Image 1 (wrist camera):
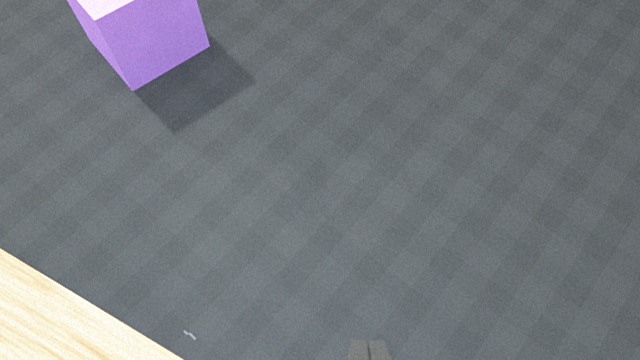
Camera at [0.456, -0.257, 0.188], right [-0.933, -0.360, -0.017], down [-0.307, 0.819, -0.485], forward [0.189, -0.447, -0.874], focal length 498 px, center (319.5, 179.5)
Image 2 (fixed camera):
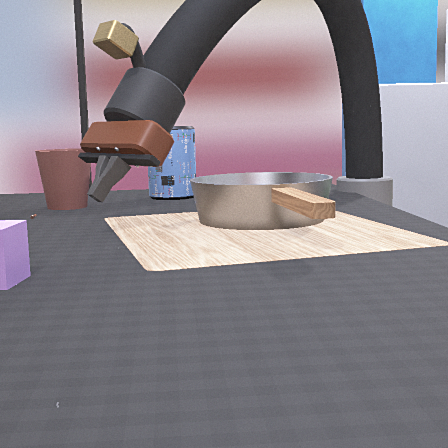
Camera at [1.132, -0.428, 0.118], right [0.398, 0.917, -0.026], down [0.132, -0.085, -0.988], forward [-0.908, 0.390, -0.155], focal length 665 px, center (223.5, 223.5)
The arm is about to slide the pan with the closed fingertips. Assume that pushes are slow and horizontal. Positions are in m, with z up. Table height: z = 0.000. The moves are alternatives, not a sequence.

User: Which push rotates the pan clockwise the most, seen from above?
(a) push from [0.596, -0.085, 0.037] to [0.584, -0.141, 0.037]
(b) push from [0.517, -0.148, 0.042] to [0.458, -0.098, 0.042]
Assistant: (a)
